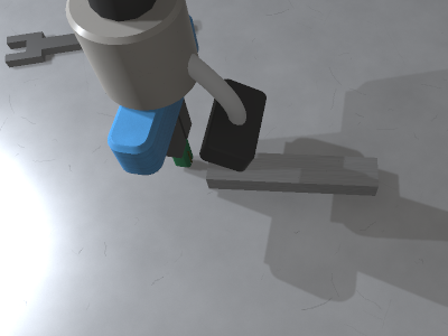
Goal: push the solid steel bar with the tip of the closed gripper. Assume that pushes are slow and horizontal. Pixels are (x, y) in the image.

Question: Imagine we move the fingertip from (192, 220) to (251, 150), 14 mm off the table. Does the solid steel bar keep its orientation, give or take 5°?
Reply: No.
